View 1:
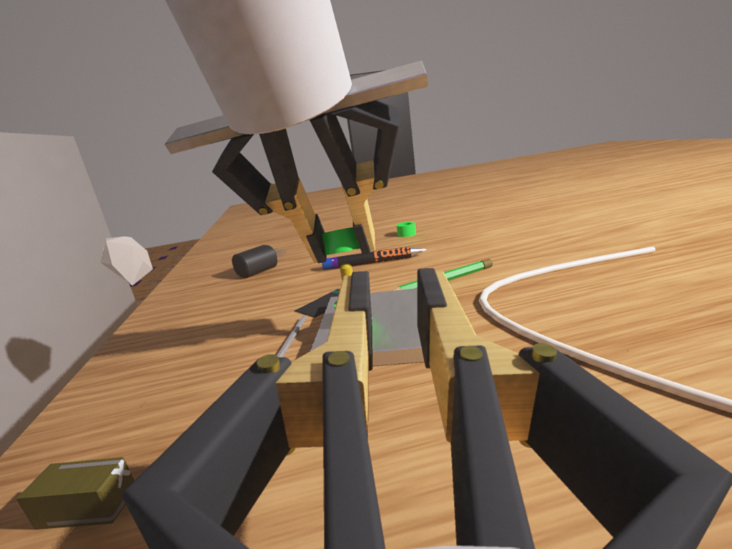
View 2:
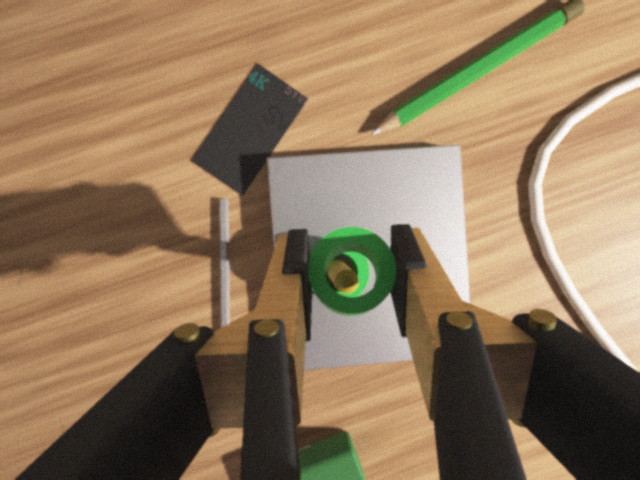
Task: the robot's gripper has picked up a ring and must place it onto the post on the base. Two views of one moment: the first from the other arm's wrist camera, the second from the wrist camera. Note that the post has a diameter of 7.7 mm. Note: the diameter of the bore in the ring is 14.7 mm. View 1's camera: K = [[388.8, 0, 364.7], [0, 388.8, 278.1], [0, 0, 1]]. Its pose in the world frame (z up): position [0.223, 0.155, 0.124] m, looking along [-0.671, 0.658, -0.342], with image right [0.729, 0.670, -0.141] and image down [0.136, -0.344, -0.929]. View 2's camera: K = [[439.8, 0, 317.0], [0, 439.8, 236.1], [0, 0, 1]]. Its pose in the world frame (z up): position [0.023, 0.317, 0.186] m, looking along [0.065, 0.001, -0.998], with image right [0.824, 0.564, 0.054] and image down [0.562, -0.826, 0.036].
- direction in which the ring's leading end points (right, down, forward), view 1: [0.19, 0.98, 0.07]
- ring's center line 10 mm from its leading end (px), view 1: x=341, y=236
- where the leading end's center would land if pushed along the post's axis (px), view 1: x=346, y=262
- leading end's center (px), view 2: x=350, y=276
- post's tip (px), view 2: x=347, y=282
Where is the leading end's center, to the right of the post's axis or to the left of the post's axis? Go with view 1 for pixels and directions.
right
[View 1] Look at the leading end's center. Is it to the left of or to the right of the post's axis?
right
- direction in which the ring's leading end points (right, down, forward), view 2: [0.04, 0.22, 0.97]
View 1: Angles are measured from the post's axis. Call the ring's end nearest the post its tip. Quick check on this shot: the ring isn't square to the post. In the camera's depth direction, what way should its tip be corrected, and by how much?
Away from the camera, 15.9°
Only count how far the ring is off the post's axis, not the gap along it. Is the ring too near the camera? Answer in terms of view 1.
No
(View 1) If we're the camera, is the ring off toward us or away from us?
away from us
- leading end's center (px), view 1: x=344, y=251
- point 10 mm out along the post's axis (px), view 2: x=351, y=287
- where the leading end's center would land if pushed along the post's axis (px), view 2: x=347, y=273
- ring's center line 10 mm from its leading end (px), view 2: x=351, y=271
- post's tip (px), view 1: x=345, y=264
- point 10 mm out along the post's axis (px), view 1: x=342, y=248
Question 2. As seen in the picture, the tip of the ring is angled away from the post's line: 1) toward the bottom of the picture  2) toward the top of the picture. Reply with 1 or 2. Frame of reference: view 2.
1
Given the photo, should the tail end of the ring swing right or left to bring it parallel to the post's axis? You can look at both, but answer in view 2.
right
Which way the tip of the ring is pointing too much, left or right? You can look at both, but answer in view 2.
It points too much to the right.
